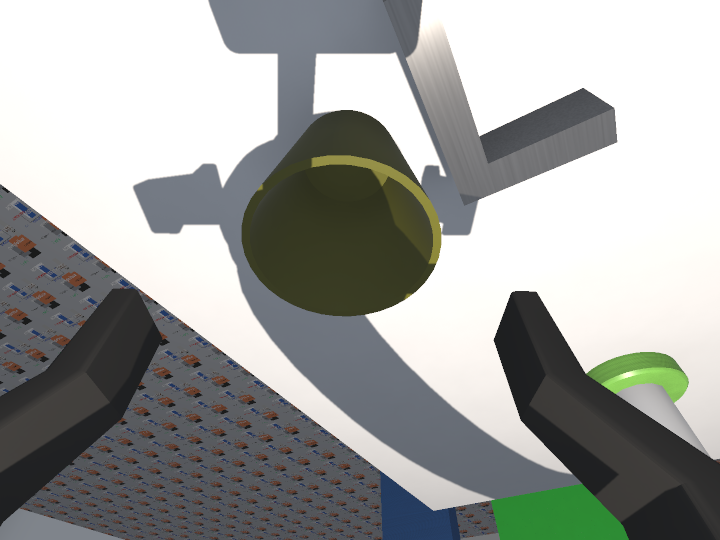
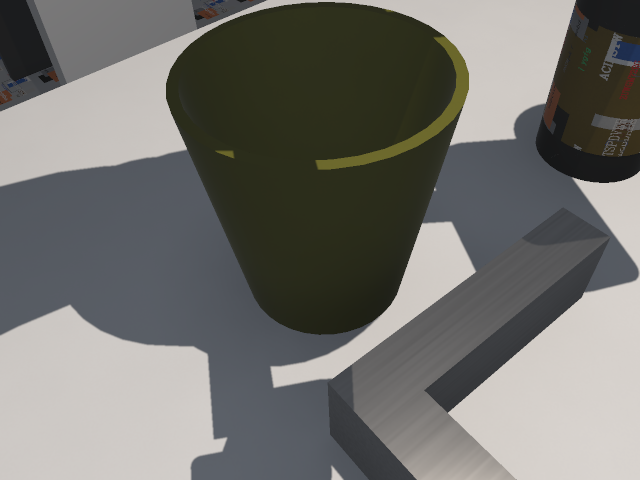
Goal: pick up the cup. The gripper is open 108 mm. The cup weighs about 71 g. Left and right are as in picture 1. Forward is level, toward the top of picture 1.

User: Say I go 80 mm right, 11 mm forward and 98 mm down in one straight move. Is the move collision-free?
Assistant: No.
